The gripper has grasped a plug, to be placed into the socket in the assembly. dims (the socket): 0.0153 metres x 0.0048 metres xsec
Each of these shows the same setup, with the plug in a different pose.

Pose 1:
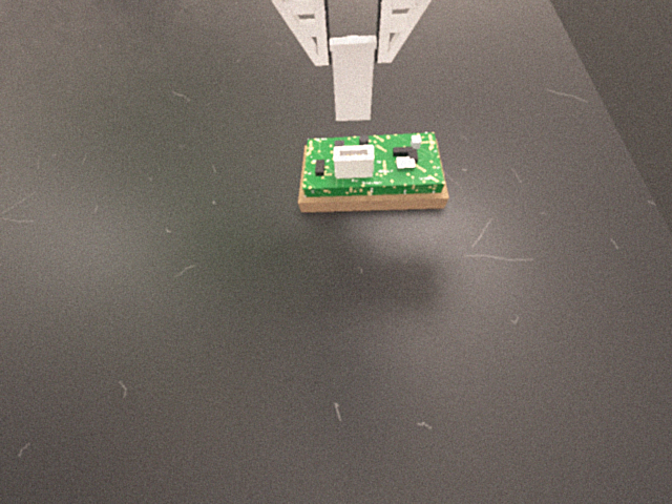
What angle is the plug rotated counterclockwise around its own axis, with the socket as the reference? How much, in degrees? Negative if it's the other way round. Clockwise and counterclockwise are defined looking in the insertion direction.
1
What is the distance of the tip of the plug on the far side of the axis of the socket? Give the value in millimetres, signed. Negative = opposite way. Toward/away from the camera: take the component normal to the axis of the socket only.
-1.6
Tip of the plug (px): [353, 117]
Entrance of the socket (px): [353, 152]
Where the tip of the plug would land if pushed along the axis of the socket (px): [354, 154]

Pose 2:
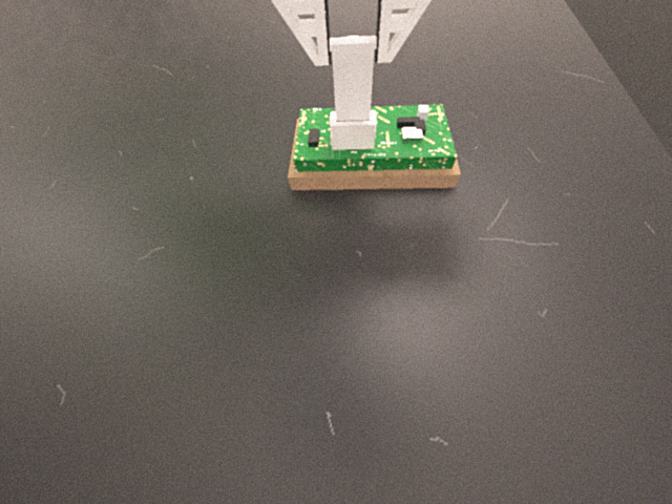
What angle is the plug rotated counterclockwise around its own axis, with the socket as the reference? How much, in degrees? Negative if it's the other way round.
0
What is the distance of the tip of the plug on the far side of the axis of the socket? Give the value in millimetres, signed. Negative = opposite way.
0.0
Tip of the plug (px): [352, 117]
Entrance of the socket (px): [352, 118]
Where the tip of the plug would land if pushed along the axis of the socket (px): [352, 118]

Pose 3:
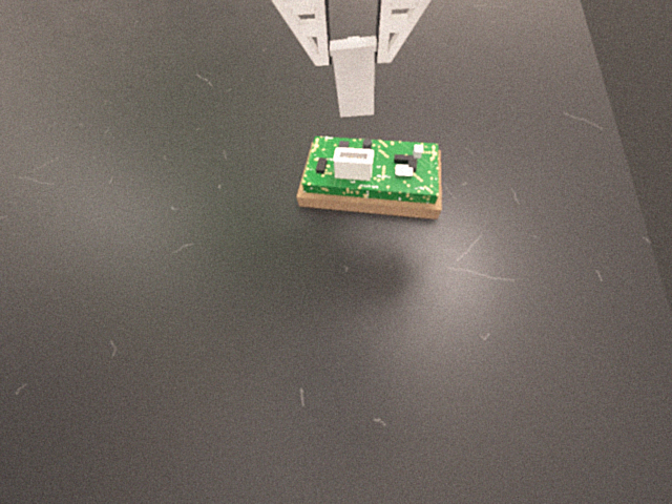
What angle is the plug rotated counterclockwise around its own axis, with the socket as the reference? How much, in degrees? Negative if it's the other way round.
6
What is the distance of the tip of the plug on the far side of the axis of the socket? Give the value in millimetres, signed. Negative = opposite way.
-0.2
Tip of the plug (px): [357, 112]
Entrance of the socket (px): [353, 155]
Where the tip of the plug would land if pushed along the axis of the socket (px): [356, 155]

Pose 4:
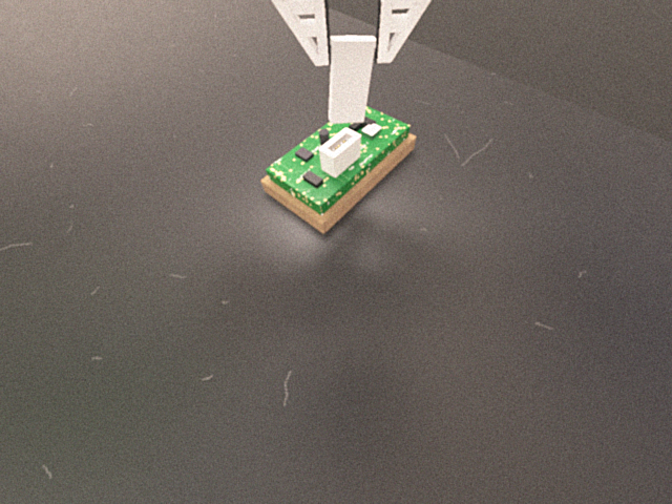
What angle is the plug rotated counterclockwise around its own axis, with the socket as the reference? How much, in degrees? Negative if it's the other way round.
-36
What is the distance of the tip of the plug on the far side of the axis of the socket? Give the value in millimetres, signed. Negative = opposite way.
-2.8
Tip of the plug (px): [346, 120]
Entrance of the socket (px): [340, 142]
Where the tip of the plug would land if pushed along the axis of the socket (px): [346, 145]

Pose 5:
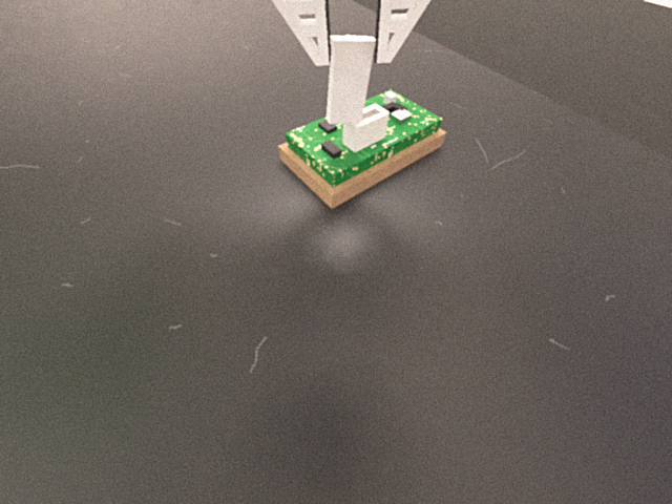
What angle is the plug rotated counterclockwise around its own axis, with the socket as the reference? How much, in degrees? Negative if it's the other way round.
-20
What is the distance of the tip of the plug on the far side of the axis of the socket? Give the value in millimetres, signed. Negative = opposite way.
-9.6
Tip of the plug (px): [344, 120]
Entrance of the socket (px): [366, 115]
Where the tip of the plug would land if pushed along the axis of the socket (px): [343, 125]

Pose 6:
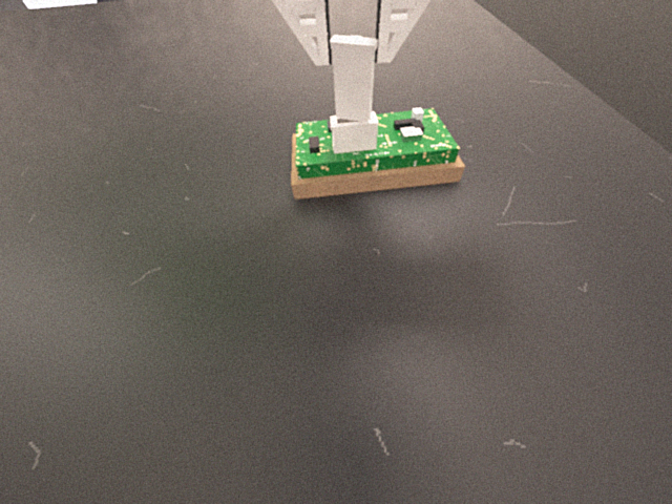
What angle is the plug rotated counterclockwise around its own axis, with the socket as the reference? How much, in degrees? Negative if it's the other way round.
-23
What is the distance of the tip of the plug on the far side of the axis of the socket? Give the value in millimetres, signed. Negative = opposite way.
0.0
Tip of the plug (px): [353, 117]
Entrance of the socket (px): [353, 119]
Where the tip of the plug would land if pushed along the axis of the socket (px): [353, 119]
